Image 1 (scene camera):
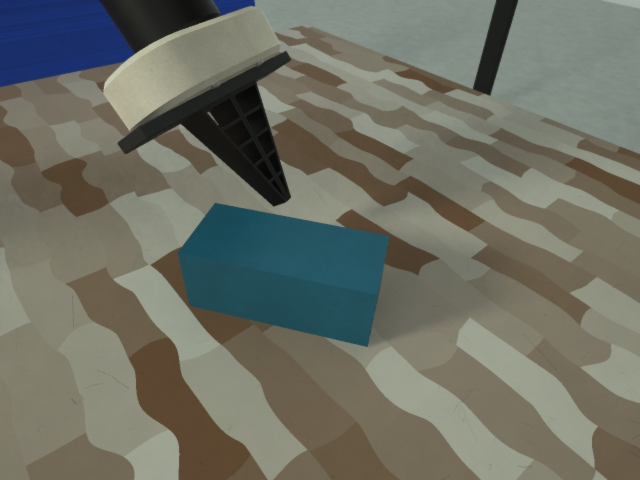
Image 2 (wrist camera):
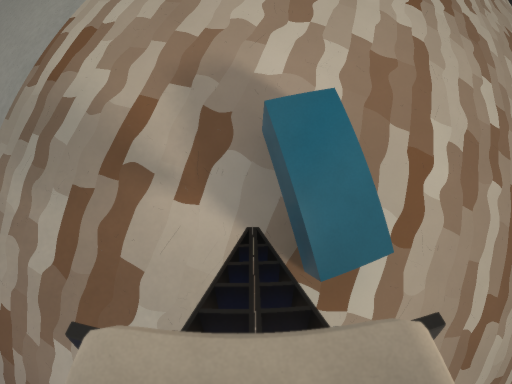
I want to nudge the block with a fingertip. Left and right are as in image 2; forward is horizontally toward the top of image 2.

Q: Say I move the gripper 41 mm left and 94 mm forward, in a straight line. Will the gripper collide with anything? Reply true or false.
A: false
